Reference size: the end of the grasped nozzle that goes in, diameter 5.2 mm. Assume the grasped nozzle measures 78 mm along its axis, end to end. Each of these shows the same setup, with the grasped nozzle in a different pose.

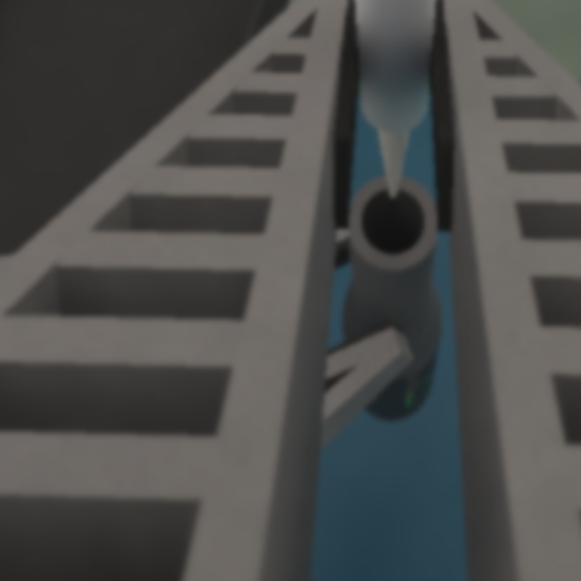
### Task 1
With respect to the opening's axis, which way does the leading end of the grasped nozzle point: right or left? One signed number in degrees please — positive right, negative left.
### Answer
0
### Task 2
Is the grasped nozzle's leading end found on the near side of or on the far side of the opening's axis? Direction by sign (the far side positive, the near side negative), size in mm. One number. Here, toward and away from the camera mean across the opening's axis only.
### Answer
0.0
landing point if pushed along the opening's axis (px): (393,220)

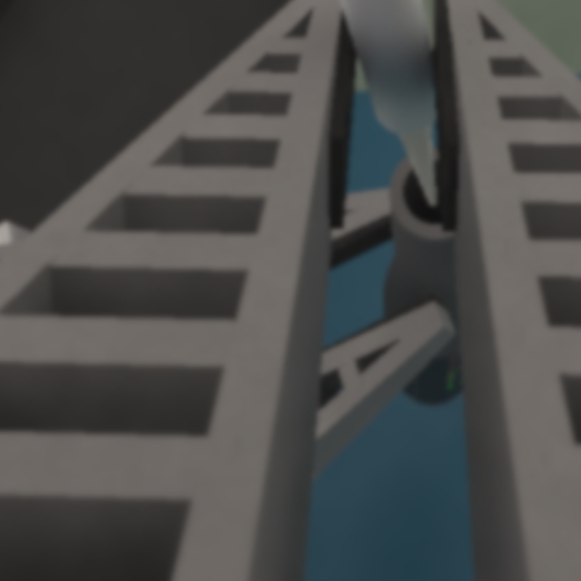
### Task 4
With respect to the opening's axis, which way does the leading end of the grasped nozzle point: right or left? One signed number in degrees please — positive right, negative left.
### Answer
+6
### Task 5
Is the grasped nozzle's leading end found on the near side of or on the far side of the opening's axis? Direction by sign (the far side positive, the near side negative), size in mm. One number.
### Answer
-5.8
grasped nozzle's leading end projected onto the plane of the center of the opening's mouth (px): (432,227)

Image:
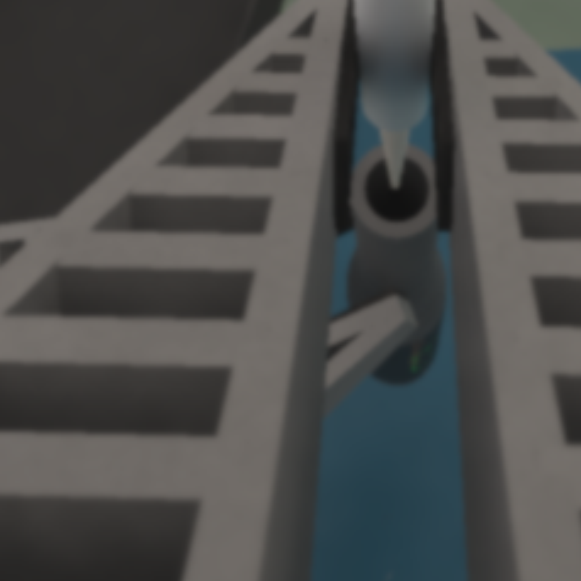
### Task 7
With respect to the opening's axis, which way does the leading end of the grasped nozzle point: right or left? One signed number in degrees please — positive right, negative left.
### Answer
0
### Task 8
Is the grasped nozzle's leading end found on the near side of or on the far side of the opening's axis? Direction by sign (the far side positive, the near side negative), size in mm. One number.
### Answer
-1.6
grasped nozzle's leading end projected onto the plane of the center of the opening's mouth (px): (395,198)

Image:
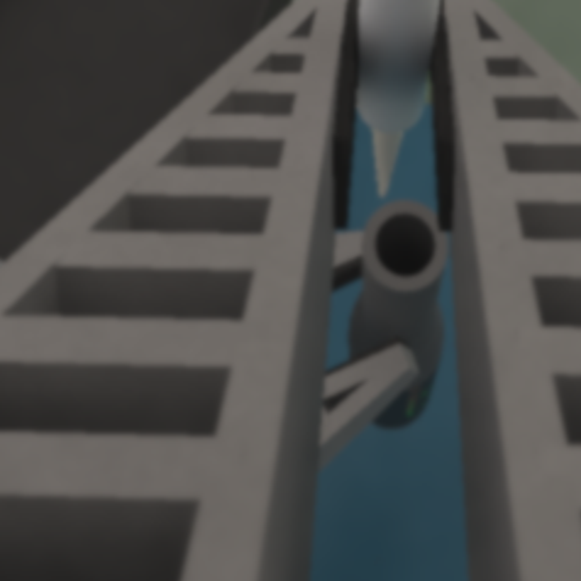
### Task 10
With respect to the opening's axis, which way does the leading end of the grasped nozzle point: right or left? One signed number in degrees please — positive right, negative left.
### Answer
-1
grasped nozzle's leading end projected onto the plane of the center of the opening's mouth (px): (380,243)

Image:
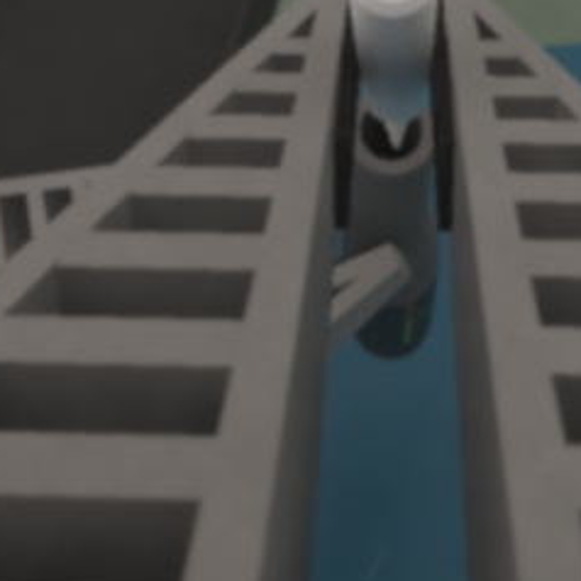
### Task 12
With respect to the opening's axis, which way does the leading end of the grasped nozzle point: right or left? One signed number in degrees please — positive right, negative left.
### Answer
+1
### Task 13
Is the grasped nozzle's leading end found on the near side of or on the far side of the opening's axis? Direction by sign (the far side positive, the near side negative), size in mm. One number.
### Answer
-4.7
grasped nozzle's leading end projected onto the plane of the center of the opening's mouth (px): (396,156)

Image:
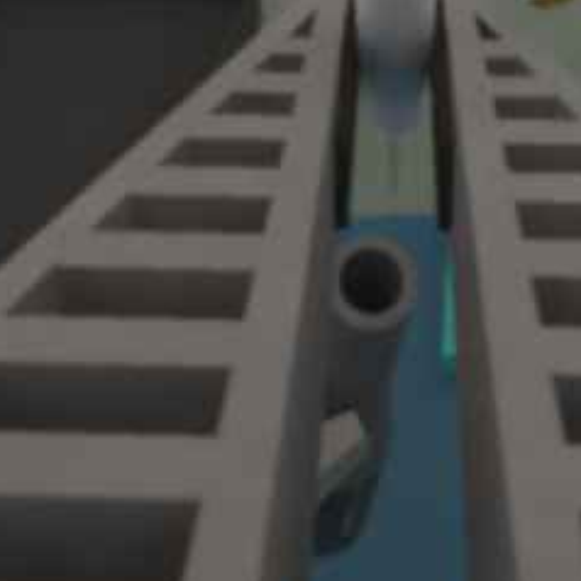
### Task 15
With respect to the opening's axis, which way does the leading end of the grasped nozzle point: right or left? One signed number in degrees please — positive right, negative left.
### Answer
+4
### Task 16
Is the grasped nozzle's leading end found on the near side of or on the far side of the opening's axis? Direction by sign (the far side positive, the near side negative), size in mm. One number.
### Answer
+5.3
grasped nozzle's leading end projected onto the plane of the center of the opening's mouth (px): (380,250)

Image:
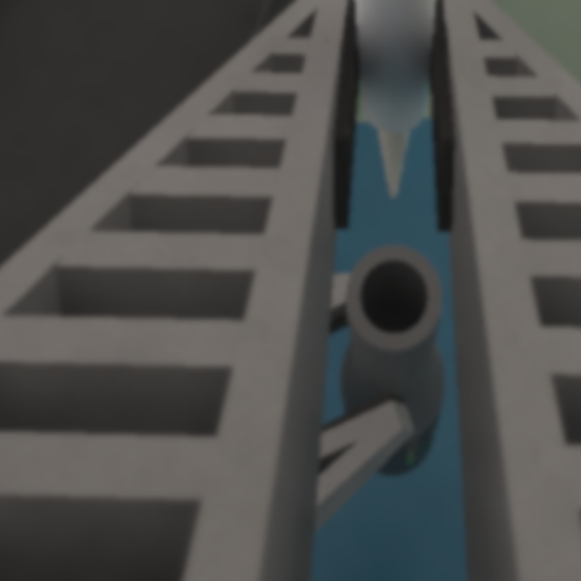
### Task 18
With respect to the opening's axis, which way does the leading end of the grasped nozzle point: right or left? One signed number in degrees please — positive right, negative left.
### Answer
0
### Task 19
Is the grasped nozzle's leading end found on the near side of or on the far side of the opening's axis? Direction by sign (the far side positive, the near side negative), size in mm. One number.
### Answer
+11.7
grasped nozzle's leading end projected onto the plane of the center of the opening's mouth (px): (393,218)
